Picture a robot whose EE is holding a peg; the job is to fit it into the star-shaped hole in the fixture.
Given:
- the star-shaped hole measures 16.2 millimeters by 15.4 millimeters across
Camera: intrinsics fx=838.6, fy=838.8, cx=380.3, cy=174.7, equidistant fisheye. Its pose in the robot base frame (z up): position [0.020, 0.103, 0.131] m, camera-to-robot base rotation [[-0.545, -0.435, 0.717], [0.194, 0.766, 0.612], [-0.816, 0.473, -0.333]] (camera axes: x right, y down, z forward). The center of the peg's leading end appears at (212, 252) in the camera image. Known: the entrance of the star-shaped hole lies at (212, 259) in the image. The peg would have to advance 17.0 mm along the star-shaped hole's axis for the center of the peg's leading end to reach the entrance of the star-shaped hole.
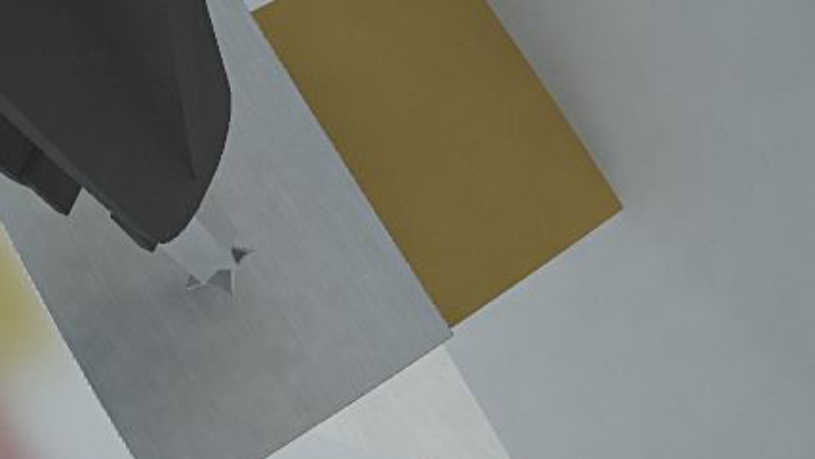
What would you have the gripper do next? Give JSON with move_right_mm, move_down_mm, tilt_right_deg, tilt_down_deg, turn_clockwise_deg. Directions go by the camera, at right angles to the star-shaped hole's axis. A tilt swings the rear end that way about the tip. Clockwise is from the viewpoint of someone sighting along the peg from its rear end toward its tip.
{"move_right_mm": 0.3, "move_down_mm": -1.7, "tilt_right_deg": 13, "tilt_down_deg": 1, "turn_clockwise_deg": 25}

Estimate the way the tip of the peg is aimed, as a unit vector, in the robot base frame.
[0.55, 0.81, -0.18]

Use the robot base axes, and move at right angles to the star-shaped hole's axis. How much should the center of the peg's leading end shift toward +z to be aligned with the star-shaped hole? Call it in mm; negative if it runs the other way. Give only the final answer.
-1

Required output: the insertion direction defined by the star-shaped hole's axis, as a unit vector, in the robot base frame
[0.67, 0.74, 0.00]
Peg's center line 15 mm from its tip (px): (197, 235)
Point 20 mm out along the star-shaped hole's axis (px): (215, 241)
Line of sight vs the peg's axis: 17°
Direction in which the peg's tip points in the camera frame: [0.00, 0.30, 0.95]
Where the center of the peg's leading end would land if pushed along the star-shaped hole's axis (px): (210, 266)
